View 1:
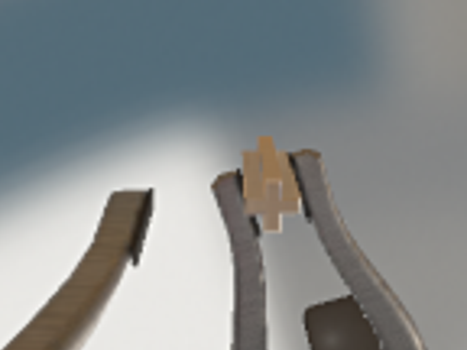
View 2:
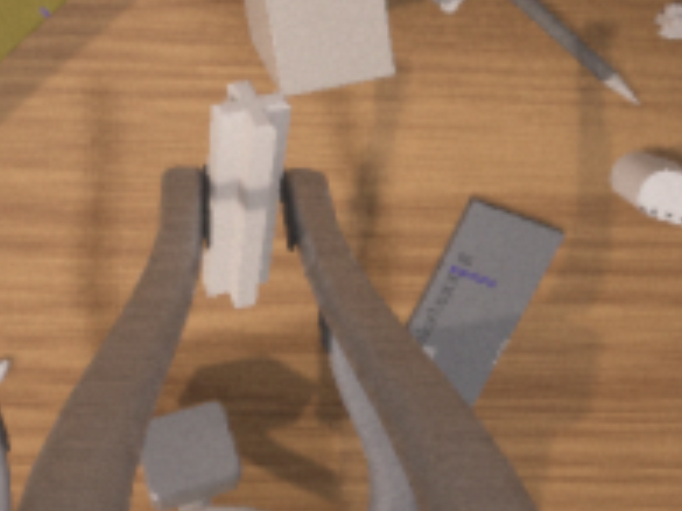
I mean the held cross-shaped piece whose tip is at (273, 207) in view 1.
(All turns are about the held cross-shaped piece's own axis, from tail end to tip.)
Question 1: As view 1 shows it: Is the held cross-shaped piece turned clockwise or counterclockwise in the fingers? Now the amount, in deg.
clockwise, 18°
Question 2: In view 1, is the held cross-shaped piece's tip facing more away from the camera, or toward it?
toward
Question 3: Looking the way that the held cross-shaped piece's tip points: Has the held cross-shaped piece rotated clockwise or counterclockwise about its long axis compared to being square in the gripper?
counterclockwise
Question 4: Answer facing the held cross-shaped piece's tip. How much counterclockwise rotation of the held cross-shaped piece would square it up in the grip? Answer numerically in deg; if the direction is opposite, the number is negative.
18
